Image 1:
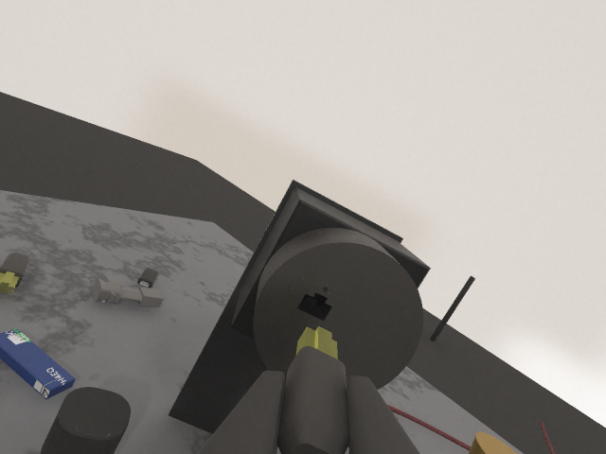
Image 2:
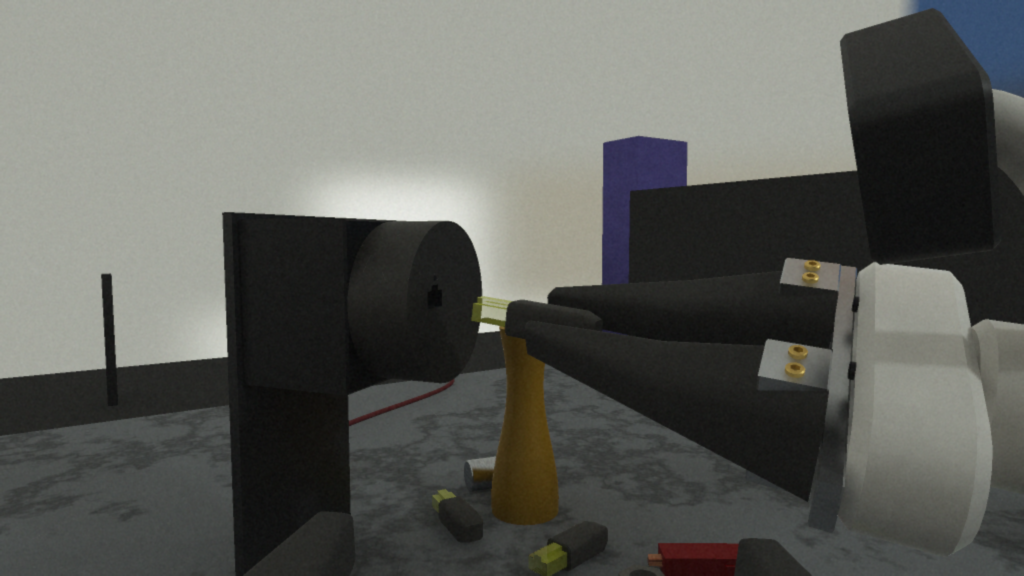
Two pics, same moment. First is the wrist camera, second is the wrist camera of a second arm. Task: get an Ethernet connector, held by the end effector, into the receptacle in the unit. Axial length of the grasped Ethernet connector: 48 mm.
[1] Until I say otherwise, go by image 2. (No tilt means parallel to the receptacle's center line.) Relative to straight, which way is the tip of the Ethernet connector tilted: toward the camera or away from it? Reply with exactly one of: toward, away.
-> away
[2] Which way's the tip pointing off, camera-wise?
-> Away from the camera.
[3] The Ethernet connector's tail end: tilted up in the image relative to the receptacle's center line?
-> No
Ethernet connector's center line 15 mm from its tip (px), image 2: [513, 316]
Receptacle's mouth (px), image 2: [434, 299]
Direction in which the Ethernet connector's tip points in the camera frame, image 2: [-0.89, -0.15, 0.42]
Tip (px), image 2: [479, 310]
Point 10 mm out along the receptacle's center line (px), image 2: [457, 299]
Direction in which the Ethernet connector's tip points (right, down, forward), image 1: [0.07, -0.28, 0.96]
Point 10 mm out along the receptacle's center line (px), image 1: [317, 318]
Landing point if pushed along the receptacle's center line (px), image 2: [436, 308]
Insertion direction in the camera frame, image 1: [-0.05, -0.22, 0.98]
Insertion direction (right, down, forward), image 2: [-0.93, -0.03, 0.37]
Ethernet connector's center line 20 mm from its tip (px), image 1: [315, 379]
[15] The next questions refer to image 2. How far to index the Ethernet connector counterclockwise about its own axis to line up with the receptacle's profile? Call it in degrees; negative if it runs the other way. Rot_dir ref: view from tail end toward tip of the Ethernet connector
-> 0
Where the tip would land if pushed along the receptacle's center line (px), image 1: [312, 317]
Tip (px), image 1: [317, 341]
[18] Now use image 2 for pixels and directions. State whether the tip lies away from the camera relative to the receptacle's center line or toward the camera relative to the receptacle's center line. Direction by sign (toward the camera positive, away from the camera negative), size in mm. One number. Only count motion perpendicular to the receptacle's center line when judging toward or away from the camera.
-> -2
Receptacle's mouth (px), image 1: [314, 307]
